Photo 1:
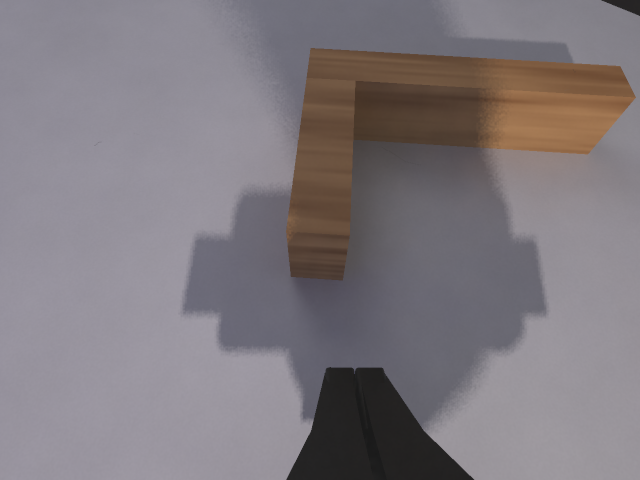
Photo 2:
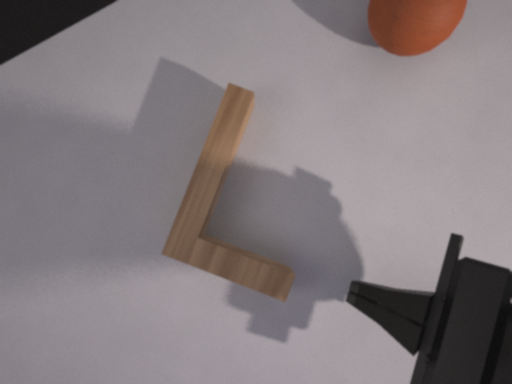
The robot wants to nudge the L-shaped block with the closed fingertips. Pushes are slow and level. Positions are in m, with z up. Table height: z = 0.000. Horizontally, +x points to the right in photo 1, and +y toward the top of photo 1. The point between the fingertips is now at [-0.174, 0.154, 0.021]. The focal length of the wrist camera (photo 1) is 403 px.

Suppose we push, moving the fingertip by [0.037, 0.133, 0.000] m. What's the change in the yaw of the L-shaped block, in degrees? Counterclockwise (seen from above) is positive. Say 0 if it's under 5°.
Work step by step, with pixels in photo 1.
The push goes from [353, 392] to [428, 58].
In photo 1, it goes mostly up.
The center of mass is at [411, 127]. Projected to the push's height, it's at [415, 115].
The push's line passes through the center of mass.
Pushing up, through the center of mass, slides it with almost no turn.
Answer: 0
